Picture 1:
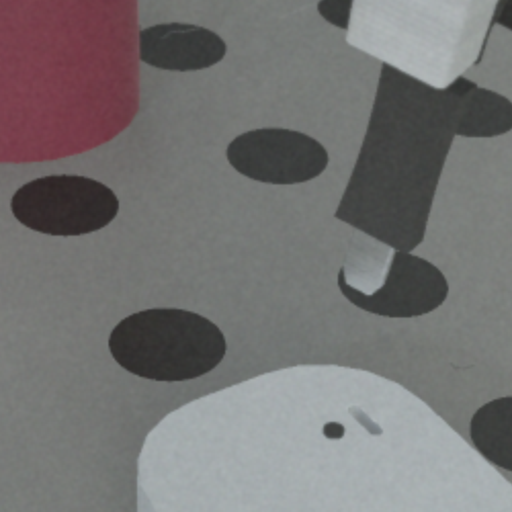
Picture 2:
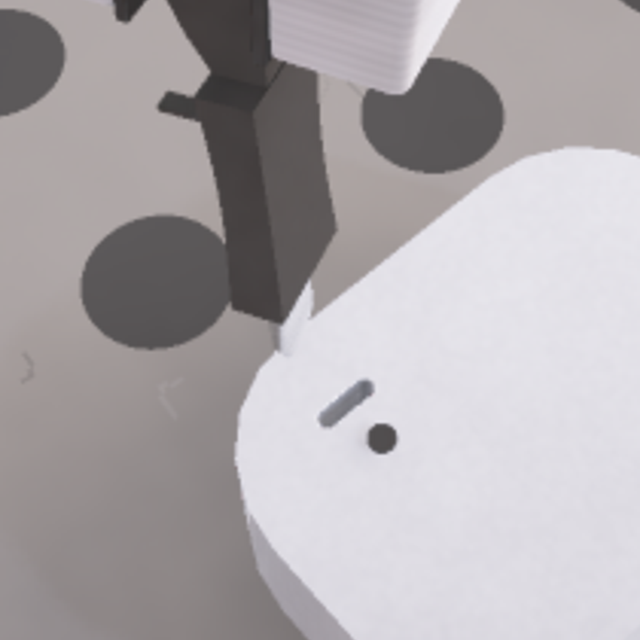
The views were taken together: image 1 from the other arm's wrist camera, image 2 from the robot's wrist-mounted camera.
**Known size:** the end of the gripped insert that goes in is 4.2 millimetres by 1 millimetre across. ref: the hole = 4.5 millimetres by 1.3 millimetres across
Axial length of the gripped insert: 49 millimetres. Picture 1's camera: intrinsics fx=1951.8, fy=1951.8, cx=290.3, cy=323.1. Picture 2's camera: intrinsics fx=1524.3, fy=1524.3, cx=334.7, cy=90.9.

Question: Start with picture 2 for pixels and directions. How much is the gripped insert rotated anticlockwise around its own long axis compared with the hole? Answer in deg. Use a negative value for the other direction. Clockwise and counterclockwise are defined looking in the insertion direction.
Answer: 25
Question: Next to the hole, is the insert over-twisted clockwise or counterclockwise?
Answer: counterclockwise
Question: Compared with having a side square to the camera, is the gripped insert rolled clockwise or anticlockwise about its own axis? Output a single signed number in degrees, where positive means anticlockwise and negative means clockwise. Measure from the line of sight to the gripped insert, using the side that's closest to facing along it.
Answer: -31
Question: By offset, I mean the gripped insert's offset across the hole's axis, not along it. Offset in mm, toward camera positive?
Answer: 1.9 mm
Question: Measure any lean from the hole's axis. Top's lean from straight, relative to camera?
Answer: 10° away from the camera.
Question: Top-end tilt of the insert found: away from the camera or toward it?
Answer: The top end is tilted 10° away from the camera.
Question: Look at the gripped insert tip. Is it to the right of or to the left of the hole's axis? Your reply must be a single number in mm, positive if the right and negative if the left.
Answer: -2.8
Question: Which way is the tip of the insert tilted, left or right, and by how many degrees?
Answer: Right, 2 degrees
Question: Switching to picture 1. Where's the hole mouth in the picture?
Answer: [365, 419]
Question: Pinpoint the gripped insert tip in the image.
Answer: [358, 287]
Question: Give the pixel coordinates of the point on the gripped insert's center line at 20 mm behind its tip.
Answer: [422, 97]
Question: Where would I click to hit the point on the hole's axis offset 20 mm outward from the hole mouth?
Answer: [388, 242]
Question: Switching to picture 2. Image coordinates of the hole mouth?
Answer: [345, 402]
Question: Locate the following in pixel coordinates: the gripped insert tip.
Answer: [295, 340]
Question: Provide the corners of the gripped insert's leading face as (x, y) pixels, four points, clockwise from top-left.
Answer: [299, 322], [309, 324], [290, 358], [281, 355]
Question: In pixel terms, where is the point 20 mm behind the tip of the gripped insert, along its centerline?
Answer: [261, 93]
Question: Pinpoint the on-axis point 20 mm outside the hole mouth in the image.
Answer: [338, 244]
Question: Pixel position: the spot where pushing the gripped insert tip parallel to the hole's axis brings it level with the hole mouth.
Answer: [304, 432]
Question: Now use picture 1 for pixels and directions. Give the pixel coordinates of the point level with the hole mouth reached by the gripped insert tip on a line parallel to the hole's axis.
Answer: [345, 397]
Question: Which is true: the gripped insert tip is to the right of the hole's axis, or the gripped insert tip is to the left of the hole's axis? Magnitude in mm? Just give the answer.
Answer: Left, 2.0 mm
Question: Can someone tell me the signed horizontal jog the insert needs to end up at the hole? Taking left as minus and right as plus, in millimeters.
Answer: +2.0 mm
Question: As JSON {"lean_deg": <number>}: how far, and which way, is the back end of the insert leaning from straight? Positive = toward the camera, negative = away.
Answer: {"lean_deg": -2}
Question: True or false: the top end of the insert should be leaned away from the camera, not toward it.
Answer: False
